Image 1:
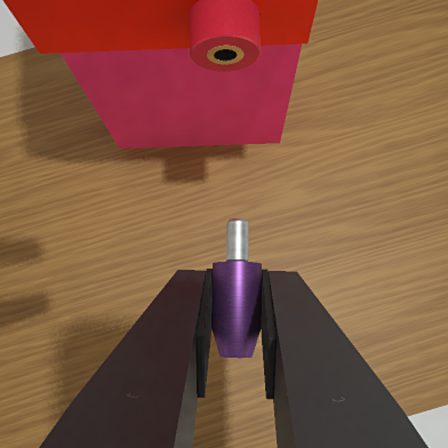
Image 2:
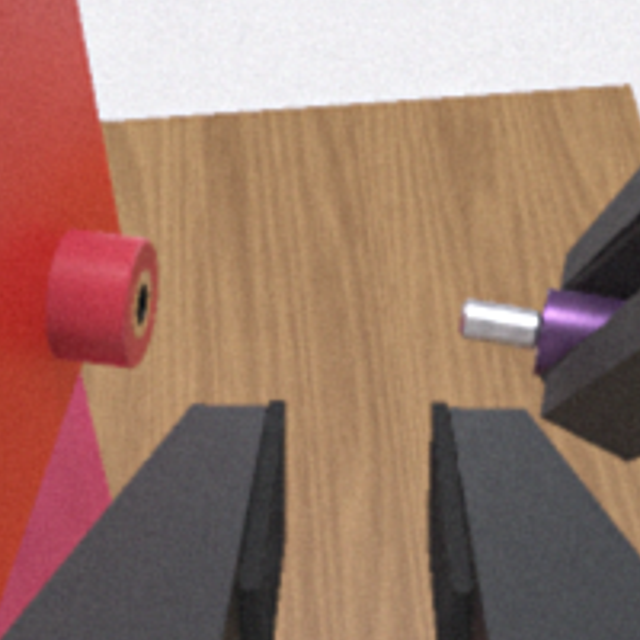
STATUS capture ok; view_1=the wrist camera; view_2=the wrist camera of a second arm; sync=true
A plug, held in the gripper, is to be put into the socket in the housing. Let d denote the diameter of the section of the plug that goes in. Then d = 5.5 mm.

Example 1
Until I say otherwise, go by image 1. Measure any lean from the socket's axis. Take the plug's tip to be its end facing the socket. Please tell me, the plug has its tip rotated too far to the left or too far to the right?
Too far to the right.
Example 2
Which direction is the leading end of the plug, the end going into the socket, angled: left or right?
right
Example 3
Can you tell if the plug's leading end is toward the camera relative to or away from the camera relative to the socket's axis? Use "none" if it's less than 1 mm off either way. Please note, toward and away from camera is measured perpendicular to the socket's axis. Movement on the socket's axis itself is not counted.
toward
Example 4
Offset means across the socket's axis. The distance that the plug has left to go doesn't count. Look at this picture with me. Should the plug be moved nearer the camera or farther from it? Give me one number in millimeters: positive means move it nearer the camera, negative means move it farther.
-3.3 mm
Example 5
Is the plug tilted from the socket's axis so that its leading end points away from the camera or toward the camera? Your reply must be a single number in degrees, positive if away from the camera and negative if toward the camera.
-2
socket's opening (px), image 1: (225, 55)
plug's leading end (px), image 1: (237, 219)
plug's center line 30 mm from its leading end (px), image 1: (236, 341)
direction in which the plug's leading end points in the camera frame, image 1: [0.01, -1.00, 0.08]
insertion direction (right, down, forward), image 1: [-0.02, -0.99, 0.11]
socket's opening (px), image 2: (142, 304)
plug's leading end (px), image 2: (460, 317)
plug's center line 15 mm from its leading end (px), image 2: (569, 336)
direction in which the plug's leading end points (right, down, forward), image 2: [-0.98, -0.18, 0.11]
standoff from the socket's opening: 4.49 cm
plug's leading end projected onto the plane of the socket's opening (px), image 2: (143, 278)
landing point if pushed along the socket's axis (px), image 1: (232, 48)
